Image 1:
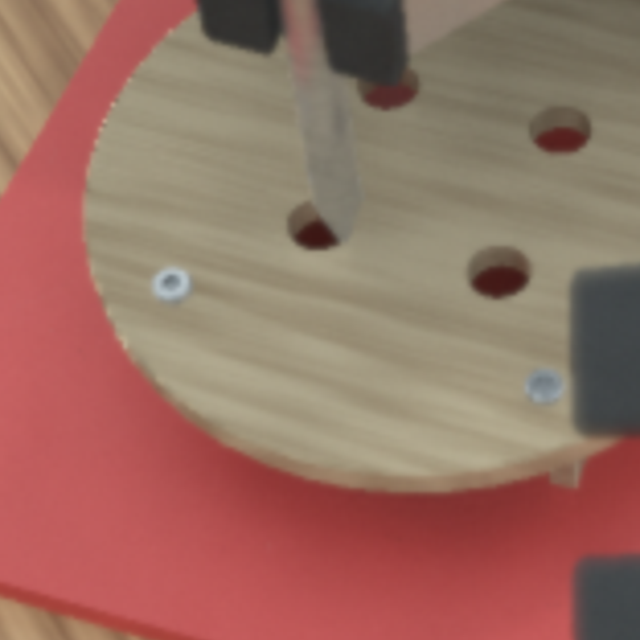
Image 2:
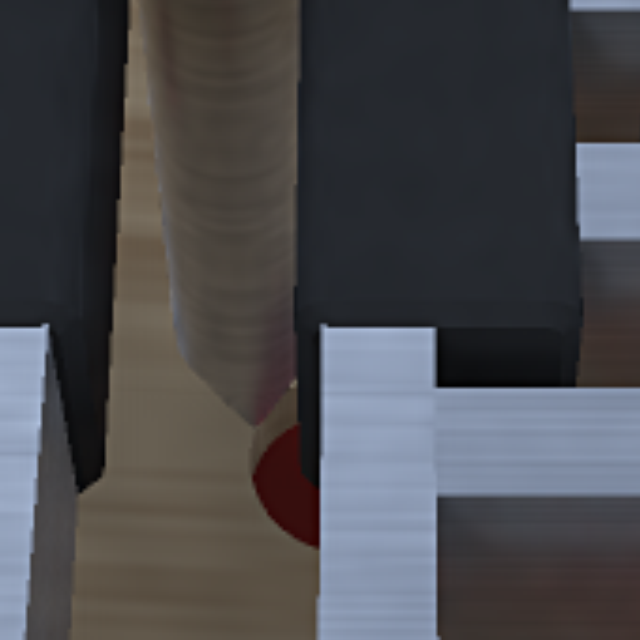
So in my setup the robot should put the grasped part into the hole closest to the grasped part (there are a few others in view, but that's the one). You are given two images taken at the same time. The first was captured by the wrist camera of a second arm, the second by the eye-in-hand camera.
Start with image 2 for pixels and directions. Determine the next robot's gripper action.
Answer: Tilt the grasped part's back end 3° to the right, pivoting on its tip. Shift the grasped part 0.37 cm to the right and 0.16 cm nearer to the camera. Then push it straight in.
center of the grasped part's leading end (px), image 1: (344, 242)
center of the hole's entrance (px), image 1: (319, 224)
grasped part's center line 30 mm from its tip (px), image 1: (317, 69)
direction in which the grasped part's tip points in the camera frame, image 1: [-0.09, 0.47, 0.88]
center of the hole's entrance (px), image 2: (344, 461)
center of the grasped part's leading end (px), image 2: (254, 416)
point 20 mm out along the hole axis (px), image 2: (367, 227)
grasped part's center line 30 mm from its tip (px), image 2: (227, 29)
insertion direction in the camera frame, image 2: [-0.05, 0.61, 0.79]
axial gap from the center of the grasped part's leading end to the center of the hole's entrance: 0.02 cm
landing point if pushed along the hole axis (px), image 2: (254, 418)
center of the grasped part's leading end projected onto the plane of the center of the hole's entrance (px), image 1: (344, 242)
